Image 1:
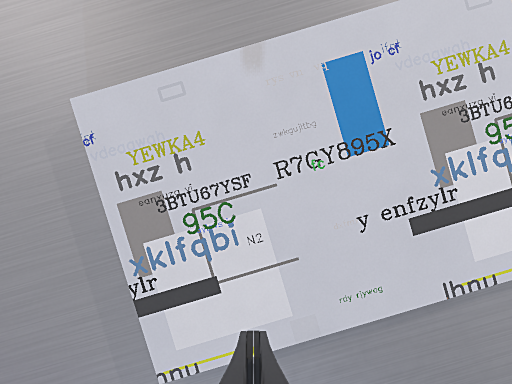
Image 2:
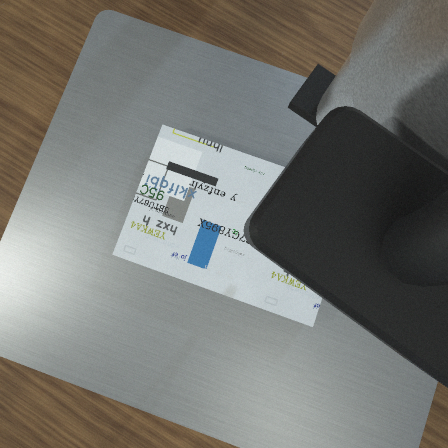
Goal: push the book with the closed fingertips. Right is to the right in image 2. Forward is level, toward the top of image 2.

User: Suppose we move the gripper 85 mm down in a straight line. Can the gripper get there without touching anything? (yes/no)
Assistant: no
